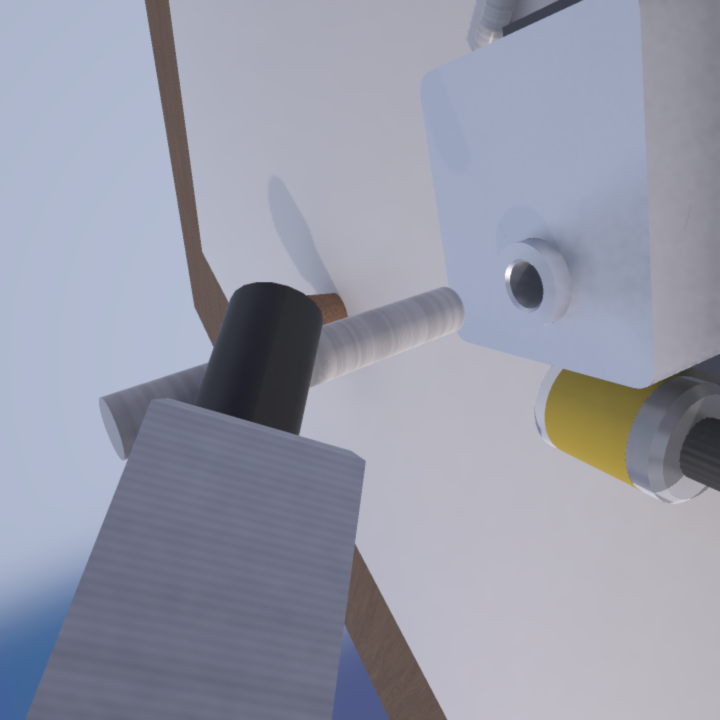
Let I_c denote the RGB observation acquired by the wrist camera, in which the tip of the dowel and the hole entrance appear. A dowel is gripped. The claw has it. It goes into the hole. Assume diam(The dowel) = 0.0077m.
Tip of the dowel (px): (447, 309)
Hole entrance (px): (523, 286)
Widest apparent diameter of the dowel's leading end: 46 px
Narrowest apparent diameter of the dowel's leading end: 32 px
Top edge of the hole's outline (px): (516, 263)
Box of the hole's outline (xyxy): [507, 262, 540, 309]
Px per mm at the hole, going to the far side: 4.0
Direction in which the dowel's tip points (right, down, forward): [0.79, -0.30, 0.54]
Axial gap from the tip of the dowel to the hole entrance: 0.0113 m
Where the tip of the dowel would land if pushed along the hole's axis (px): (501, 292)
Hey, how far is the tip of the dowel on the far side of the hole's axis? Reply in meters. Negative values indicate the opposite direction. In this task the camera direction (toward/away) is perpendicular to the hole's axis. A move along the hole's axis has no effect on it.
+0.0061
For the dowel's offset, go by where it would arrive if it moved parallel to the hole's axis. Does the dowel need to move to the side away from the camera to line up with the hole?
No
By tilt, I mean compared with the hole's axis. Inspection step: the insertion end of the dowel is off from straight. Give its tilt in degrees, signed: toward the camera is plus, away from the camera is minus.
-11.2°
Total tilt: 11.2 deg
